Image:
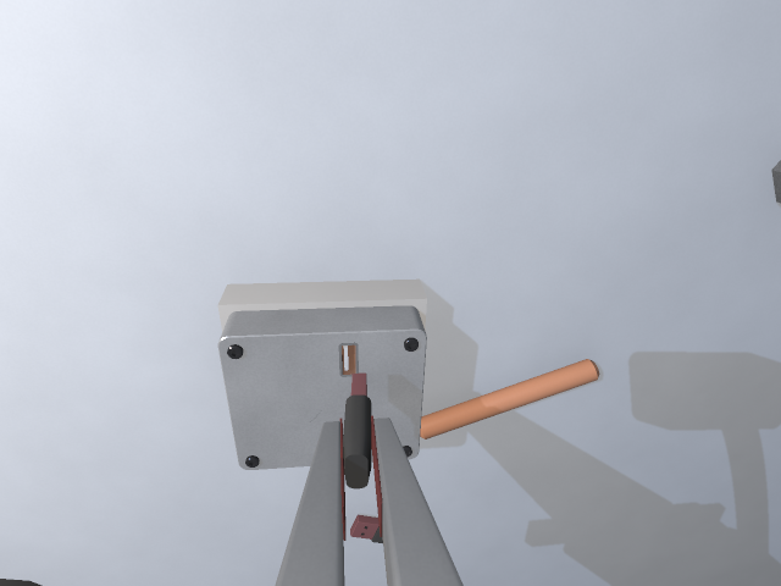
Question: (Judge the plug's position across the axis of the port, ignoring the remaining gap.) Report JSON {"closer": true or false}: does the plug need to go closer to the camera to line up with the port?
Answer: {"closer": true}

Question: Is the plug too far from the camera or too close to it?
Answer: Too far from the camera, by 1 mm.

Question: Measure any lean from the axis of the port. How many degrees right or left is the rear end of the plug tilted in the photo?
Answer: 4° left.

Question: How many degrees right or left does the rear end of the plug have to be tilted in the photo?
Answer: 4° right.

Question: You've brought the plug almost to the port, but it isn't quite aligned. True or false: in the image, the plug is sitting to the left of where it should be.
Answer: False
